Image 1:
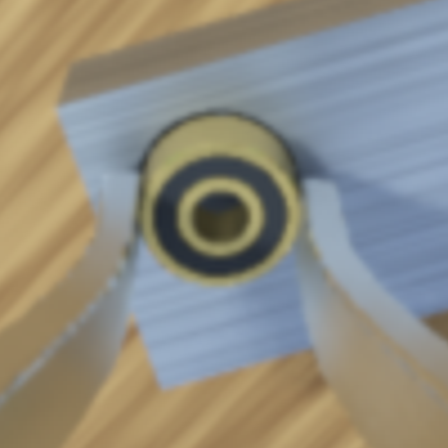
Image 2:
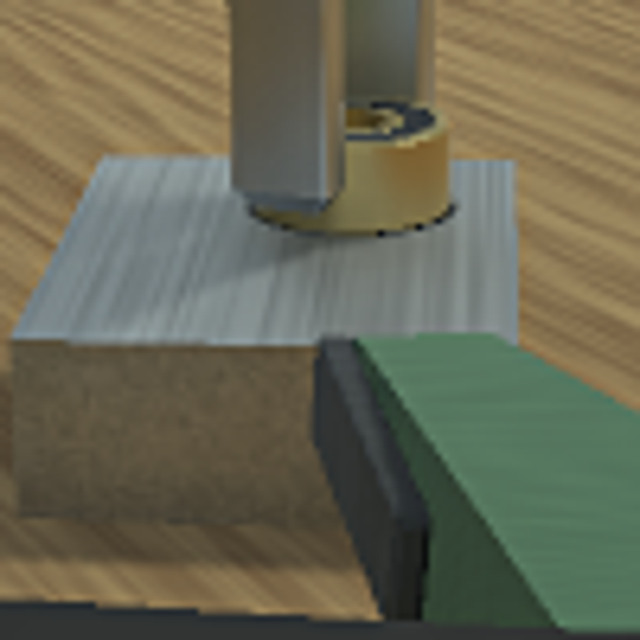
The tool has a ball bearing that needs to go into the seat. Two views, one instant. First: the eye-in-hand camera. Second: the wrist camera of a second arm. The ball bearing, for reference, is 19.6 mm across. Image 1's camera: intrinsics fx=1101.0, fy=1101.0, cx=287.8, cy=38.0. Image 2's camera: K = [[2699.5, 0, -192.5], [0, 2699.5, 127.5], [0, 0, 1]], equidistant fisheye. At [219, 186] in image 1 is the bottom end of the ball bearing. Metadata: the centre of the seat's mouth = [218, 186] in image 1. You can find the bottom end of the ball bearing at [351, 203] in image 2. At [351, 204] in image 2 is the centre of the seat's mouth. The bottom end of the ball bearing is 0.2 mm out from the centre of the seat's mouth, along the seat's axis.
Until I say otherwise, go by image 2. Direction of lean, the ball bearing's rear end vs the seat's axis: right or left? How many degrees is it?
0 deg
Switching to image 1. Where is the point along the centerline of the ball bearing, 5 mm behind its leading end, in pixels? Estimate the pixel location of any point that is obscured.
[219, 203]
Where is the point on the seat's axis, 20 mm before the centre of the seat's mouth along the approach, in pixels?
[220, 264]
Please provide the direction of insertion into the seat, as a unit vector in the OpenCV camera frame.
[-0.07, -0.32, 0.95]
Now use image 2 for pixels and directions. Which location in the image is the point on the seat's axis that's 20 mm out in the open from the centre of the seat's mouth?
[350, 7]
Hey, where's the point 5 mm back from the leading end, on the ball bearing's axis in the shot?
[351, 154]
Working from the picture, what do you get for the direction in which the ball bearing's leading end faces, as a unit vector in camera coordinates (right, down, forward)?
[0.06, 0.96, 0.26]
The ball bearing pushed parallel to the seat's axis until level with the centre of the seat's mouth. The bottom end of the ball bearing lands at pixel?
[351, 204]
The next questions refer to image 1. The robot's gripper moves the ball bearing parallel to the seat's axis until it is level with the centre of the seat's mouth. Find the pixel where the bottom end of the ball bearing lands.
[219, 185]
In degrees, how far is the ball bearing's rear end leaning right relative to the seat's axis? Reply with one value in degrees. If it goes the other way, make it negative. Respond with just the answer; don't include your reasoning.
0
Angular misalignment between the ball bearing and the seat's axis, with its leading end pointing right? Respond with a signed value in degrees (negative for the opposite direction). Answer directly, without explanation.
0
